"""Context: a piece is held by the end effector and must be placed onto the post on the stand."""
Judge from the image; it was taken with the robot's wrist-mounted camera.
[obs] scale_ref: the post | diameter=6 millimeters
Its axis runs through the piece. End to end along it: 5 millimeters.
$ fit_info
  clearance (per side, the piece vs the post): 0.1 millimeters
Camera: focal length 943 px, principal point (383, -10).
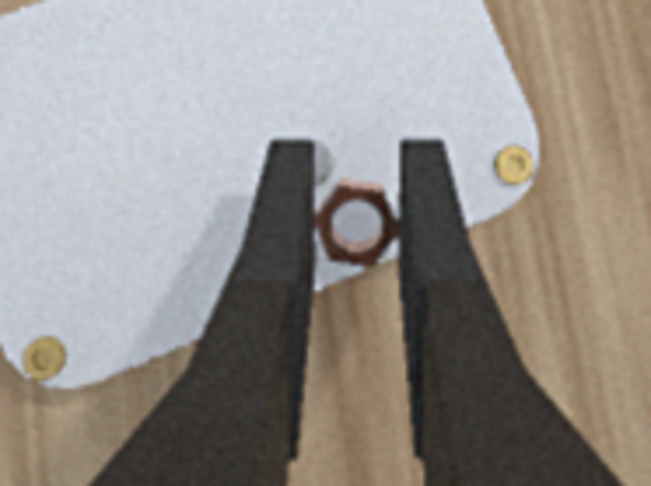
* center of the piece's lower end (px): (356, 217)
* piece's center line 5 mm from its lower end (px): (356, 226)
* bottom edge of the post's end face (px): (309, 182)
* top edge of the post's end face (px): (310, 138)
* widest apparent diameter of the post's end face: 44 px
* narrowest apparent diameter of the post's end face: 43 px
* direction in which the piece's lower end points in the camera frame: [-0.03, 0.02, 1.00]
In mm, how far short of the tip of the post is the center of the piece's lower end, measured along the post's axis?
Unclear when looking along the axis: probably 0 to 10 mm. A side view would help.
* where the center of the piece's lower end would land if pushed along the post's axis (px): (356, 217)
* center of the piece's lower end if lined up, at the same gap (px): (309, 159)
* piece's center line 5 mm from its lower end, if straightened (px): (356, 217)
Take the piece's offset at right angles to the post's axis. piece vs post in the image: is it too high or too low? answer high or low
low
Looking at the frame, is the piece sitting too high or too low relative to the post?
Too low
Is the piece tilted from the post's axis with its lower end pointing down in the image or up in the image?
up
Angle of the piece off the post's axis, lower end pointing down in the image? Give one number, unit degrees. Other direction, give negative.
-12
